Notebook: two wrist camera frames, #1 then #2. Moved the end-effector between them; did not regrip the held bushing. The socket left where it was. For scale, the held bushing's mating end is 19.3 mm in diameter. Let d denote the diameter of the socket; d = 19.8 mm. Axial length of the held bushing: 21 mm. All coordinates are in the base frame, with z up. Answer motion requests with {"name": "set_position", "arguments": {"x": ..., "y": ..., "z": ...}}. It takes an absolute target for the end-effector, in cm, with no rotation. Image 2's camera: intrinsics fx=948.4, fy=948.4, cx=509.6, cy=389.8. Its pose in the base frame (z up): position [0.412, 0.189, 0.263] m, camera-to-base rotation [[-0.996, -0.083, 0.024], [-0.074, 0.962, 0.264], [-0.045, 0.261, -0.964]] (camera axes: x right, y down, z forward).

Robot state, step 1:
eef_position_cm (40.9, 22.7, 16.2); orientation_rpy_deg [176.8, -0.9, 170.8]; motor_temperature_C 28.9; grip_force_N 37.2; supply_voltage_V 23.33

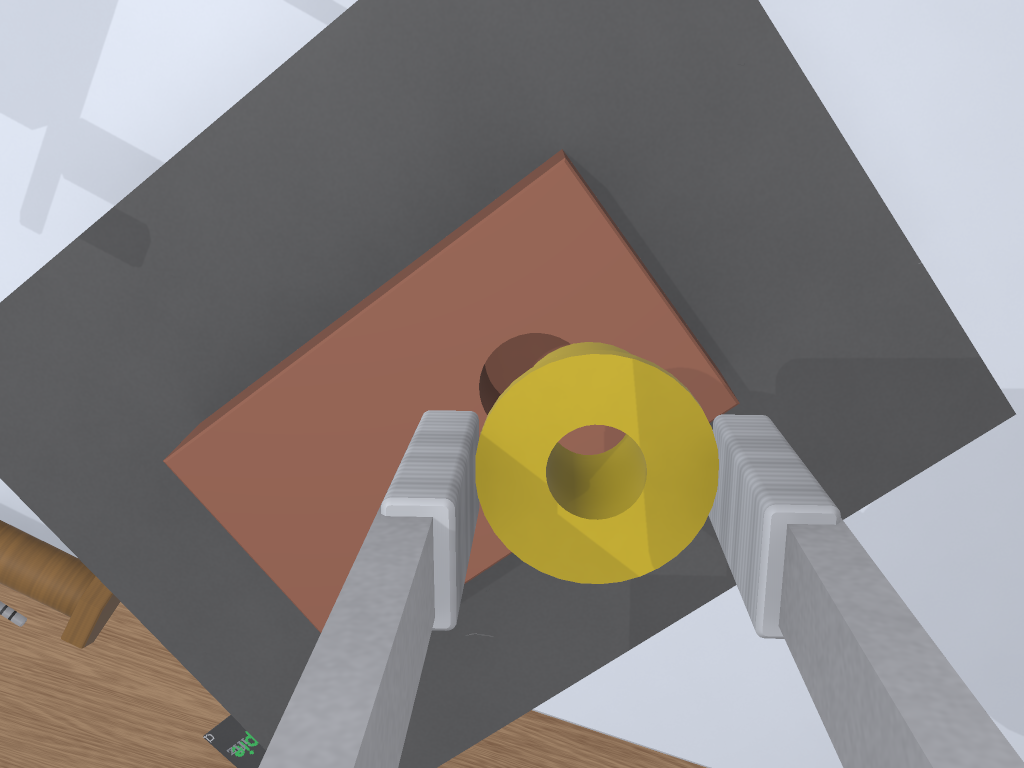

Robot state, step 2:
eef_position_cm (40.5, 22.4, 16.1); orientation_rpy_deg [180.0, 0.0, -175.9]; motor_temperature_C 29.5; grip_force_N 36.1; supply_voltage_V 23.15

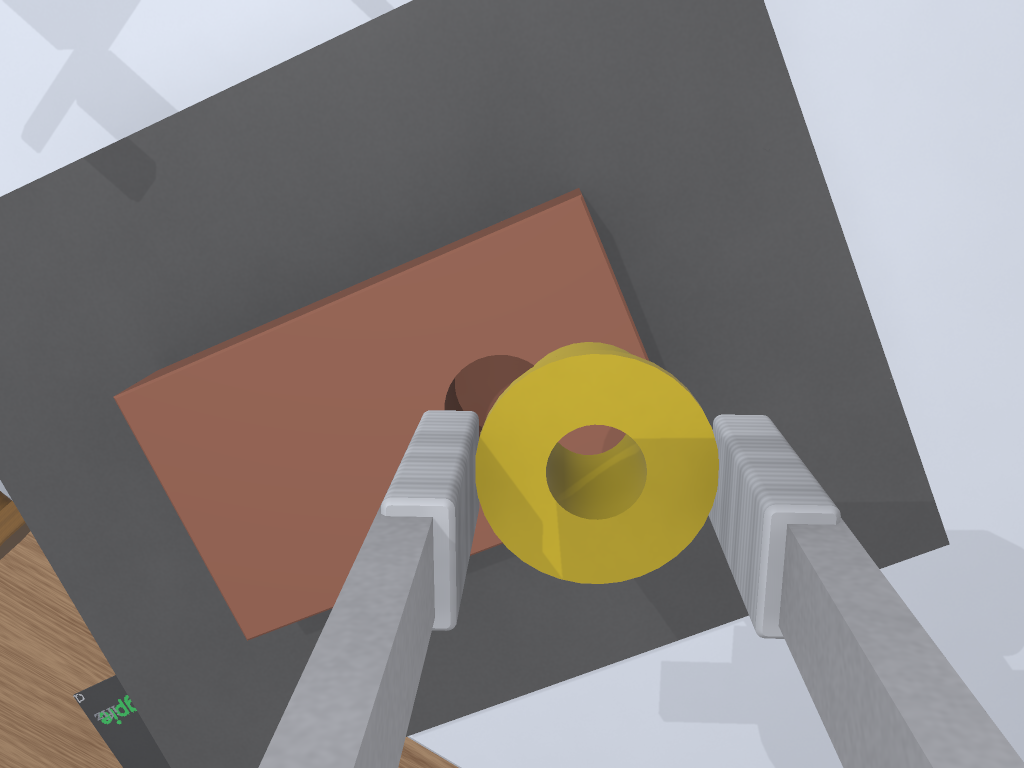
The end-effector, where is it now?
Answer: (40.5, 22.4, 16.1)

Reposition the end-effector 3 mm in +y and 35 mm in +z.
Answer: {"name": "set_position", "arguments": {"x": 40.5, "y": 22.7, "z": 19.6}}

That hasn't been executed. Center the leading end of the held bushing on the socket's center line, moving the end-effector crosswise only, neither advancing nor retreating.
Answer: {"name": "set_position", "arguments": {"x": 41.8, "y": 23.6, "z": 16.1}}
